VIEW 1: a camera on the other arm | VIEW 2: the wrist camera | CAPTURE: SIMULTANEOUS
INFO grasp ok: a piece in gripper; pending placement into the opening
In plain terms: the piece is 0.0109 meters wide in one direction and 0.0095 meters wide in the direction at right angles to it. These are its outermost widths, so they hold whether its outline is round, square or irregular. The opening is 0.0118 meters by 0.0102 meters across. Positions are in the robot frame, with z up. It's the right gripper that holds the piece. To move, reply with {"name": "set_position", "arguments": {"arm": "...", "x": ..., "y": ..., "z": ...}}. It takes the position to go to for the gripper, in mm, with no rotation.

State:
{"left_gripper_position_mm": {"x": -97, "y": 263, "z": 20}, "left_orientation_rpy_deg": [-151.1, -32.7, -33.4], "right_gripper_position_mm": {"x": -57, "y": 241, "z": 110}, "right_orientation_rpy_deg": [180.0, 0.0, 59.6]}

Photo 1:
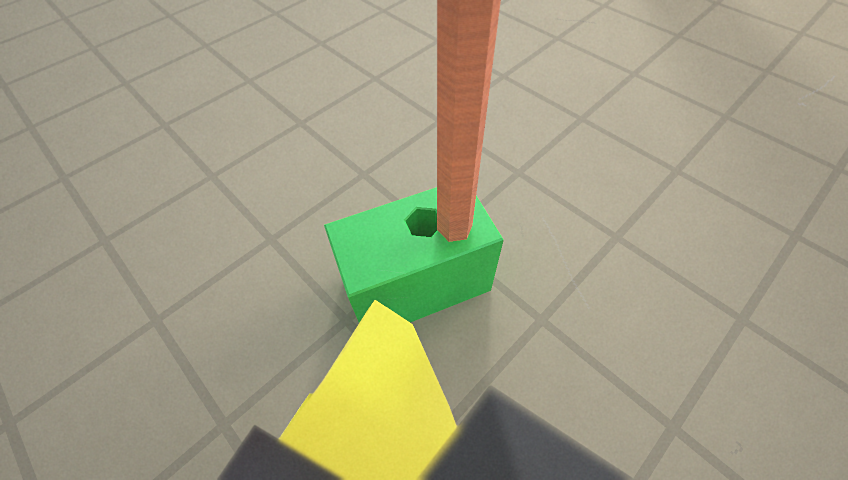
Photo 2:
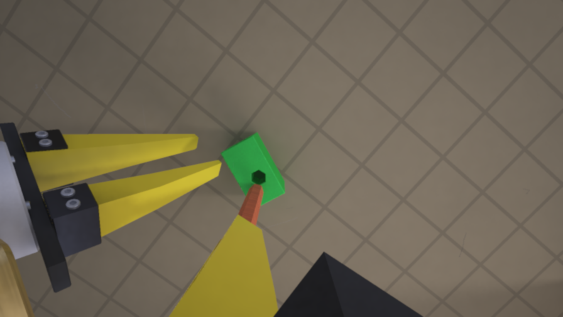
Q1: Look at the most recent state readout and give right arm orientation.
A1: [180.0, 0.0, 59.6]

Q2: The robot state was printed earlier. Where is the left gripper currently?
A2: {"x": -97, "y": 263, "z": 20}
